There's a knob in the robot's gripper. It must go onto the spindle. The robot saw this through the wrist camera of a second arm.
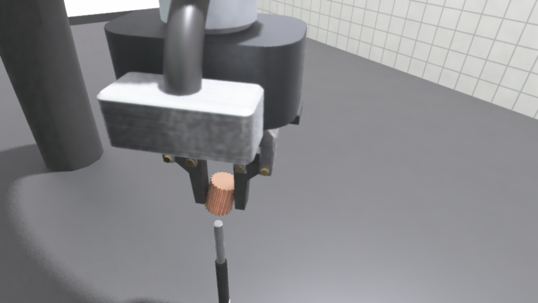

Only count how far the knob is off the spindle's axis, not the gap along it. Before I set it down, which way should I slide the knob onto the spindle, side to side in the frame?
Left
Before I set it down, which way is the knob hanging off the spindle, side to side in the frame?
Right
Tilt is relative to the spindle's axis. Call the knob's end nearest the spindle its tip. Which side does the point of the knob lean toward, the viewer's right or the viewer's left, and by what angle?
The viewer's left, 14°
